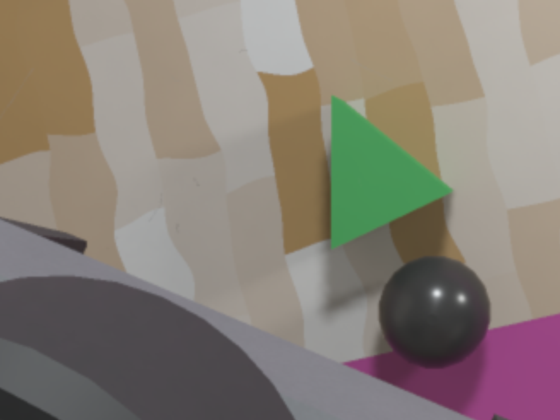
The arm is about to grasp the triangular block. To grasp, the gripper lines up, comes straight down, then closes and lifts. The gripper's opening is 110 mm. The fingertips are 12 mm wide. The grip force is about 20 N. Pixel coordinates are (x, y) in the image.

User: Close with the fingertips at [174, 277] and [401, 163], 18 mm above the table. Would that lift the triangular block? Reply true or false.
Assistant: false
